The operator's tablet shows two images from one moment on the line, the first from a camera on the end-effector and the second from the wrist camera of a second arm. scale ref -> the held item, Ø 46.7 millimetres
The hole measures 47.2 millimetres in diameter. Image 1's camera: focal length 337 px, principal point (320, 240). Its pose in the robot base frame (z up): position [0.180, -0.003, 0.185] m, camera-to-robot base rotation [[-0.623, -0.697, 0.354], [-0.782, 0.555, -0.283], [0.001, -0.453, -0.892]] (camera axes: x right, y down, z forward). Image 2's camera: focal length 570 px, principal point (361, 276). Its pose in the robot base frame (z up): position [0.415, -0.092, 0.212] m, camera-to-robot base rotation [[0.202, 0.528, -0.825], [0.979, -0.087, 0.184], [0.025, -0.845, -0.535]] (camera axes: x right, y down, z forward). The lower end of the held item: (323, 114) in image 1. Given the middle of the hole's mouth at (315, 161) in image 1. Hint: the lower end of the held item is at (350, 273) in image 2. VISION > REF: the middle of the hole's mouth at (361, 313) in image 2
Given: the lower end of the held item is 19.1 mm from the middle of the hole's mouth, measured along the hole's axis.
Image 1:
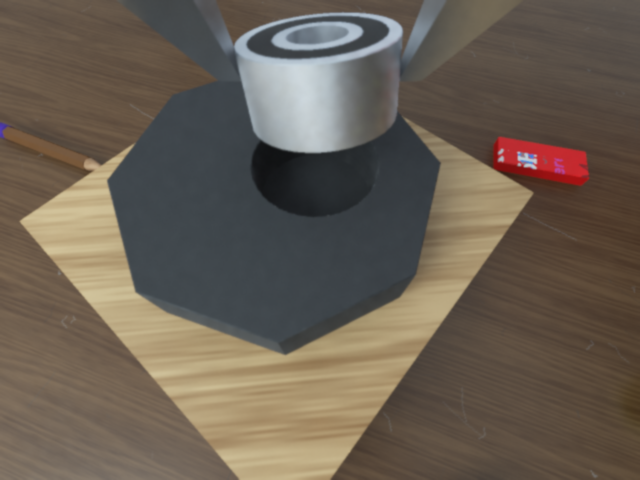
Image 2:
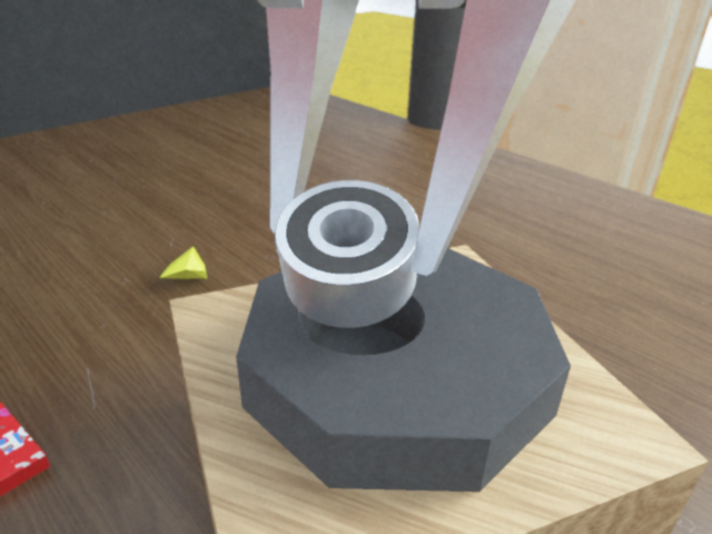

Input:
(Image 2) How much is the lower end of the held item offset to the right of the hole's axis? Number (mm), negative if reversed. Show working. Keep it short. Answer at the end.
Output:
Leading end at (350, 273), hole at (361, 313)
Gap along the axis ≈ 19.1 mm
Pushed straight in, it lands at (349, 316)
Its miss has a component of 11.7 px left
Scale that way ≈ 2.67 px/mm
Offset = 11.7 / 2.67 = 4.4 mm
Answer: -4.4

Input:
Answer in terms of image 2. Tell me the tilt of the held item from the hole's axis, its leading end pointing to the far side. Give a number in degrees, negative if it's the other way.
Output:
+18

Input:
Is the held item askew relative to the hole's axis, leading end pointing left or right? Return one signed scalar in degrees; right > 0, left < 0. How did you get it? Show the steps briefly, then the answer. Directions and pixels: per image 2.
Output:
Leading end at (350, 273)
20 mm back along its center line: (347, 234)
If it were straight, that would be at (351, 222)
The difference has a component of 3.4 px left
At about 3.01 px/mm, that's 3.4 / 3.01 = 1.1 mm
Its tail end leans asin(1.1 / 20) = 3° that way, so its leading end points right
Answer: +3

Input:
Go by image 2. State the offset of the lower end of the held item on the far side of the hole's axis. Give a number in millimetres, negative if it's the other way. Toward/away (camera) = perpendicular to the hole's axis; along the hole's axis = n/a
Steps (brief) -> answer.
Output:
Image 2: leading end at (350, 273), hole at (361, 313)
Image 1: leading end at (323, 114), hole at (315, 161)
Let g be the gap along the axis, d the offset away from image 2's camera, and s the offset to the right in image 2
s ≈ -4.4 mm
In image 2 it looks 14.2 mm out along the axis: 0.81 g + 0.59 d + 0.01 s = 14.2
In image 1 it looks 15.2 mm out along the axis: 0.64 g - 0.69 d - 0.33 s = 15.2
Solving: g = 19.2 mm, d = -2.2 mm
Answer: -2.2
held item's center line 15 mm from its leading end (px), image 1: (319, 65)
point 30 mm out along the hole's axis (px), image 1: (313, 94)
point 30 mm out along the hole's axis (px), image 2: (363, 243)
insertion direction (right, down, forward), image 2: [-0.03, 0.84, 0.53]
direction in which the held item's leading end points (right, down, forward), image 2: [0.03, 0.64, 0.77]
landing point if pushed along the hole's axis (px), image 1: (323, 153)
